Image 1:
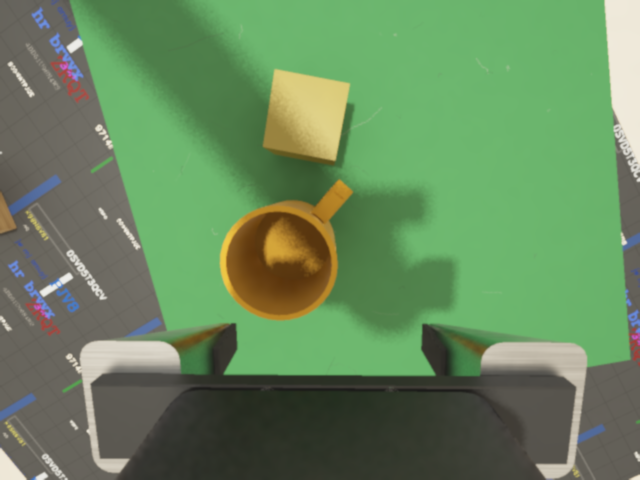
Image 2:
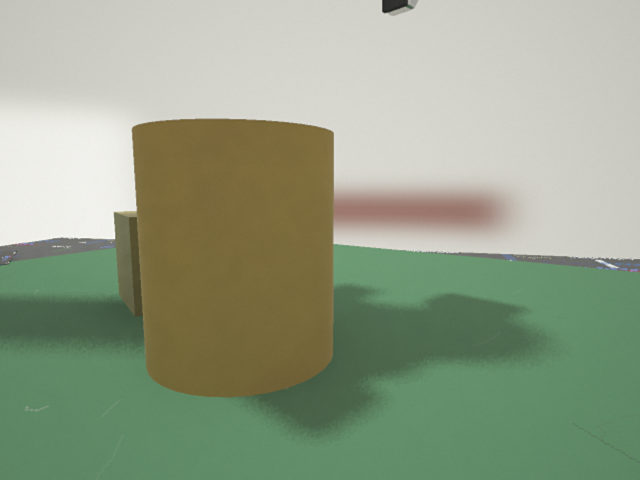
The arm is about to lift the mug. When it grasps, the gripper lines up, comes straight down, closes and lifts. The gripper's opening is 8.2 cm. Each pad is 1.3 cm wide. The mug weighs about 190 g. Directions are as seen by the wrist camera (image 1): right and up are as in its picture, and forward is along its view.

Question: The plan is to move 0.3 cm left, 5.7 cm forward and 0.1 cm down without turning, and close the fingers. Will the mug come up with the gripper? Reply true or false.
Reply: false

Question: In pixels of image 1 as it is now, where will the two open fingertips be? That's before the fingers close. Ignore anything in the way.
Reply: (255, 311) and (387, 311)

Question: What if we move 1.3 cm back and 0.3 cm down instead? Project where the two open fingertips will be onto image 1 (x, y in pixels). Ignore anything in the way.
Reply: (229, 353) and (431, 354)

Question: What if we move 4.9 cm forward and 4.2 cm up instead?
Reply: (257, 241) and (396, 241)

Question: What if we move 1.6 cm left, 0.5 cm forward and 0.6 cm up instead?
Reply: (205, 319) and (382, 319)

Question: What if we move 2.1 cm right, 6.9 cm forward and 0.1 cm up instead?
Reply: (296, 303) and (421, 303)
